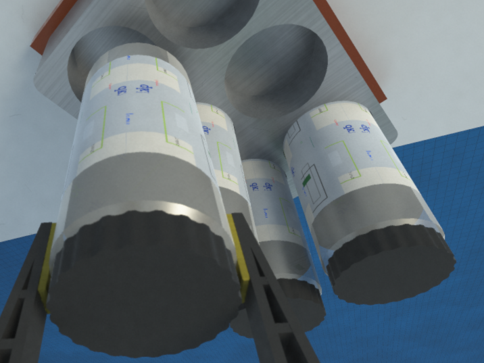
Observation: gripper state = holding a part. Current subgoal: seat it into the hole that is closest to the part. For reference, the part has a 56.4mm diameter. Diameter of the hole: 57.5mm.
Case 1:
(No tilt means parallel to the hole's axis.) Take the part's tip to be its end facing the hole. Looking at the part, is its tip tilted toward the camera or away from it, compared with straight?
away
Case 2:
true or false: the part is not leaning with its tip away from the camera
false
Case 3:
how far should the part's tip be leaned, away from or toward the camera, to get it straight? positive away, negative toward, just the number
-7.2°
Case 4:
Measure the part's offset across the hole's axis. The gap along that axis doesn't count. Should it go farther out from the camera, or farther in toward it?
Farther out from the camera, 3.0 mm.
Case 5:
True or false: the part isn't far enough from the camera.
True
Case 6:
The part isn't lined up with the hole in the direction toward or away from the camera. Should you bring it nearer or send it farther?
Farther
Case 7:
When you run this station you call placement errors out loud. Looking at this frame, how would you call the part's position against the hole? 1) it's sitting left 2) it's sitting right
2
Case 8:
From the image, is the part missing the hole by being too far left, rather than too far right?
No
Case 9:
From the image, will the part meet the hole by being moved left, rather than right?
Yes
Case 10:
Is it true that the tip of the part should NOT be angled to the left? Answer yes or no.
yes
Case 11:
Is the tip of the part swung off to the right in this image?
No.
